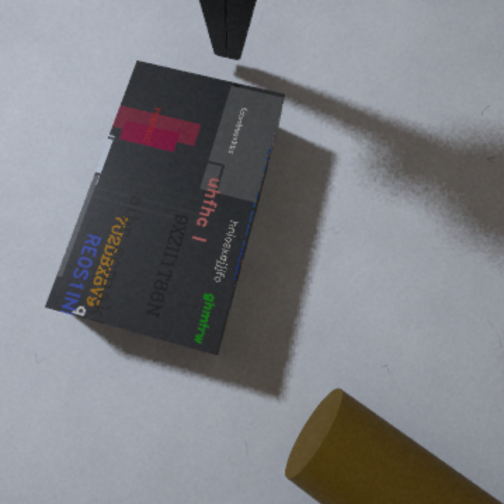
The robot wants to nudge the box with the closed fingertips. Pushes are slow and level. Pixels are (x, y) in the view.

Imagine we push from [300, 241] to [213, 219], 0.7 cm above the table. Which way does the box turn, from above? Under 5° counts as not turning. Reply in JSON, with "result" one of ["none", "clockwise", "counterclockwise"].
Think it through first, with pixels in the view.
In the view, it goes mostly left.
The center of mass is at [176, 205]. Projected to the push's height, it's at [178, 210].
The push's line passes through the center of mass.
Pushing left, through the center of mass, slides it with almost no turn.
Answer: {"result": "none"}
